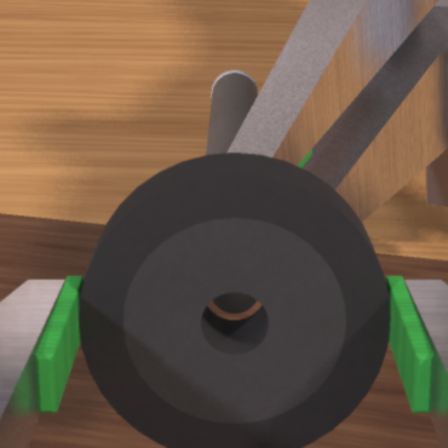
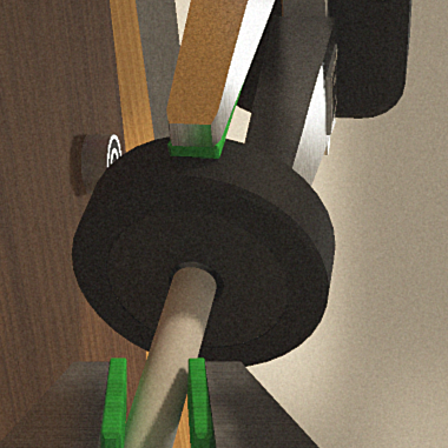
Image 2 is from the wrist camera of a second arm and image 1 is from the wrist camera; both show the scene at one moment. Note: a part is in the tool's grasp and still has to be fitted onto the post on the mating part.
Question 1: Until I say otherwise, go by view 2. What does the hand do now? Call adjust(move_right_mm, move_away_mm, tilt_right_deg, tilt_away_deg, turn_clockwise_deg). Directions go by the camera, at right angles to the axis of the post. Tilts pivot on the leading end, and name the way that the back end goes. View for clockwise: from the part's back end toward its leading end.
adjust(-0.2, 0.0, 0, 0, 0)
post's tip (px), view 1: (234, 291)
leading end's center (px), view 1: (234, 290)
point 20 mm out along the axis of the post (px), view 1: (234, 357)
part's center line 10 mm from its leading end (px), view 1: (234, 321)
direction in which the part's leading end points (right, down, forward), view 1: [0.00, -0.26, 0.96]
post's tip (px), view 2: (194, 283)
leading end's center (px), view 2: (196, 283)
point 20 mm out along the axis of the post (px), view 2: (219, 201)
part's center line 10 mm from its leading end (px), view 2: (208, 239)
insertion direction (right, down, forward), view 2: [-0.23, 0.64, -0.73]
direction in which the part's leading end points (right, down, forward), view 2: [-0.23, 0.65, -0.73]
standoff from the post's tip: 0.2 mm
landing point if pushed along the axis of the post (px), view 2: (195, 284)
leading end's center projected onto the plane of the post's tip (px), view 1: (234, 290)
